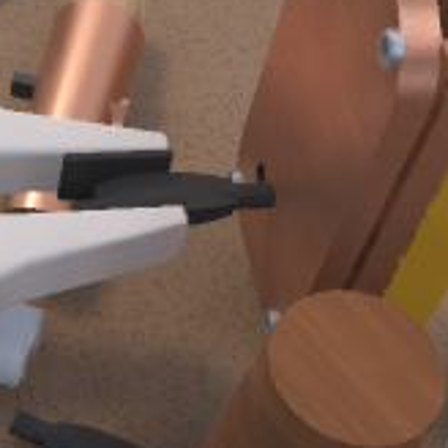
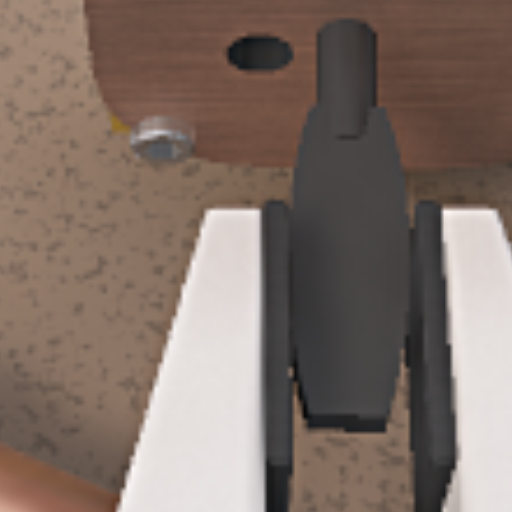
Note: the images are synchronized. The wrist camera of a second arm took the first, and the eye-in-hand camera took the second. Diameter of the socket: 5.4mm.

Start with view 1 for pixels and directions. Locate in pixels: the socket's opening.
[261, 176]

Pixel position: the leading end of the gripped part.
[271, 194]

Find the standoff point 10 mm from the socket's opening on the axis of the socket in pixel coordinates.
[209, 178]

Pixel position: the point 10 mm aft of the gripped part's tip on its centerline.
[217, 197]

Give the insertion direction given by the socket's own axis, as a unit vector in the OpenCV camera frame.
[0.99, -0.05, 0.15]

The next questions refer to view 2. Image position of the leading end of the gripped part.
[346, 35]

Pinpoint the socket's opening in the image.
[259, 54]

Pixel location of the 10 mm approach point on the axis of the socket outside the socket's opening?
[259, 161]

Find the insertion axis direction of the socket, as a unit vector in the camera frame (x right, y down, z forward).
[0.01, -0.88, 0.48]

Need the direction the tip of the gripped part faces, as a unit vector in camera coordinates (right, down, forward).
[0.03, -0.89, 0.45]

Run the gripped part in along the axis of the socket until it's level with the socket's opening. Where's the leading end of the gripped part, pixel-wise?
[346, 32]

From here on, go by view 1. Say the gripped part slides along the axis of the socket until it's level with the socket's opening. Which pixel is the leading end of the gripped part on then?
[272, 194]

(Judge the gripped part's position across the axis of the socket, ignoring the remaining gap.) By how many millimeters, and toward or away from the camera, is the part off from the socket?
6.5 mm toward the camera.

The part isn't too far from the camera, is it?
No, it isn't.

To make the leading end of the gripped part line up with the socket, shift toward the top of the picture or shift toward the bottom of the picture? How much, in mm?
3.5 mm up

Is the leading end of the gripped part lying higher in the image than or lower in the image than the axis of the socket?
lower
